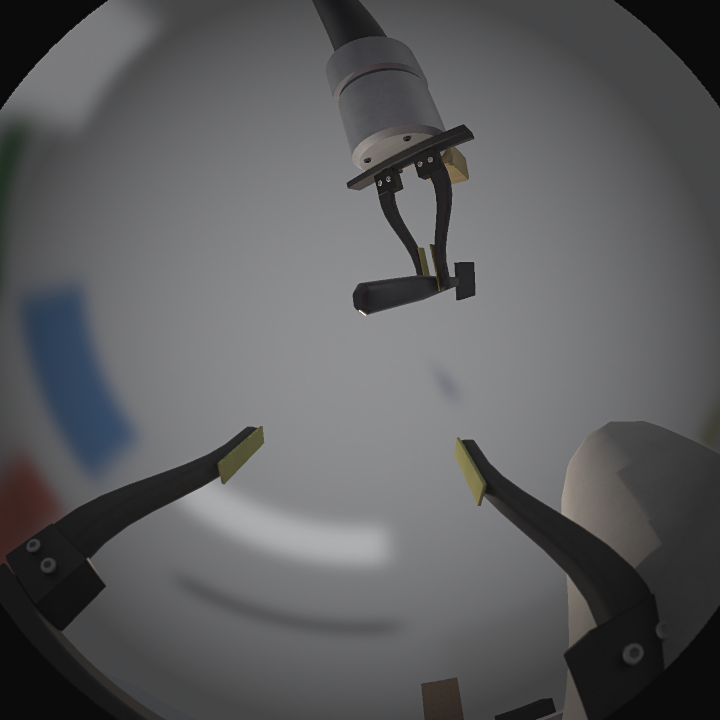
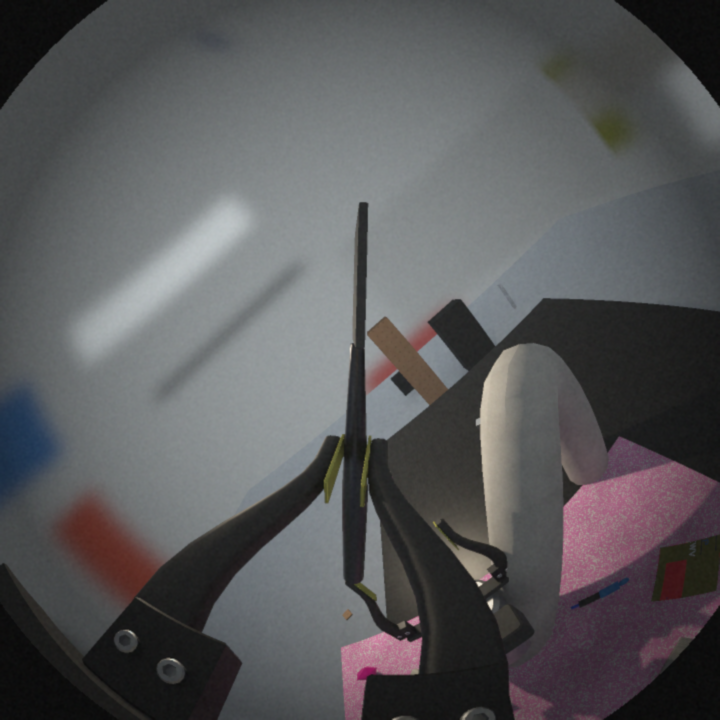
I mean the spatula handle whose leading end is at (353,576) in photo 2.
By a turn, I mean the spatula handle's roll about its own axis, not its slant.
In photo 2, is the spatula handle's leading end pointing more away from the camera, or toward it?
Away

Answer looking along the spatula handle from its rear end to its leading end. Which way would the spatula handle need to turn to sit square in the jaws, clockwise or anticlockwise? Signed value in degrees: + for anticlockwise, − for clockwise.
-8.4
